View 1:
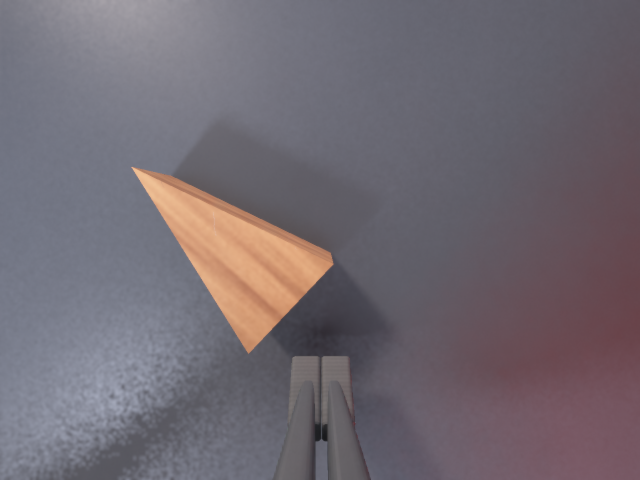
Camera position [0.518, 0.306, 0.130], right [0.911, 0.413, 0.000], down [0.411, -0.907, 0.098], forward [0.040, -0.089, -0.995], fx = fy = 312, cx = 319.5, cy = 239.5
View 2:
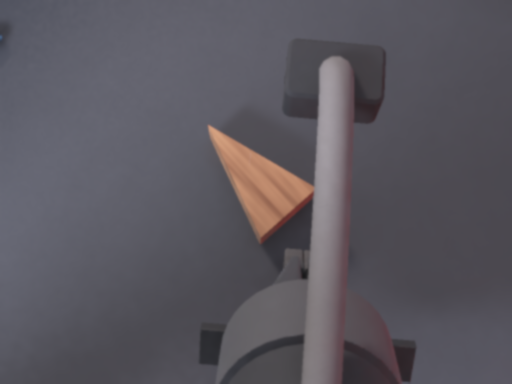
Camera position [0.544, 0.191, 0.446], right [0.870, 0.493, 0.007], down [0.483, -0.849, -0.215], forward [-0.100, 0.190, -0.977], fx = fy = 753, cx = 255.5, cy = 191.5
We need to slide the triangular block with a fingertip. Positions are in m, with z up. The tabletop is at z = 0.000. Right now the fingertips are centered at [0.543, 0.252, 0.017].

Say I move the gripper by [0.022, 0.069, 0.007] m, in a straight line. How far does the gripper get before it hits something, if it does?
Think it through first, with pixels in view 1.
Path of the gripper's tip: [321, 366] to [464, 227]
Height above the table: 0.017 m to 0.024 m
Nothing is in the way.
Answer: All the way

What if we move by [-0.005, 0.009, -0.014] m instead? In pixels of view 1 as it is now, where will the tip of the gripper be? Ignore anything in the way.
[318, 326]
